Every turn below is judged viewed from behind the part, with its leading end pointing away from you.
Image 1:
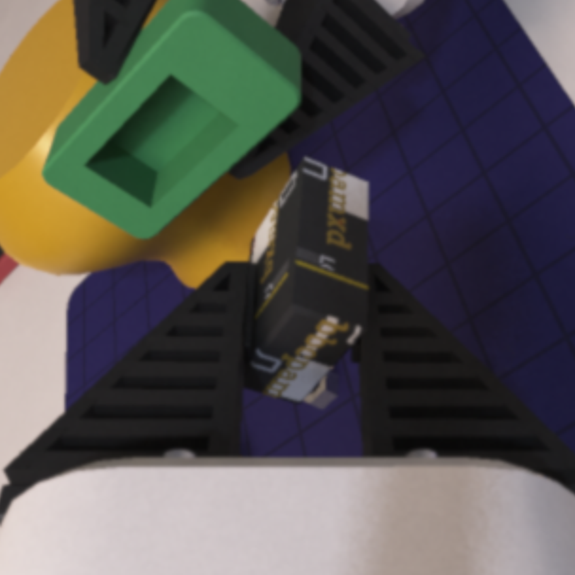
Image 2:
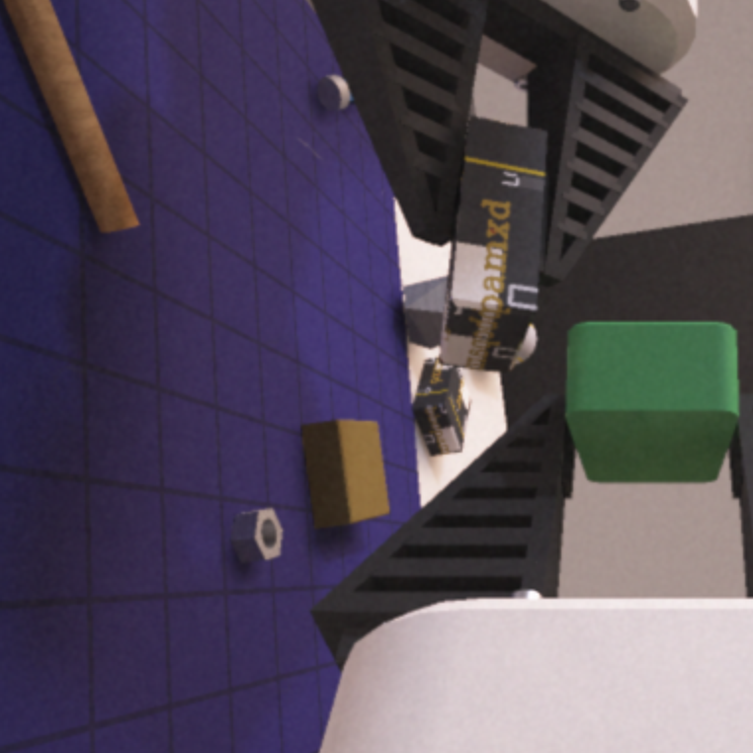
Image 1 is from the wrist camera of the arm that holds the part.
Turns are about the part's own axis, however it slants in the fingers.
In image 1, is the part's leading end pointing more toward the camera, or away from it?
Away
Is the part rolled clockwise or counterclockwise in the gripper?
Clockwise
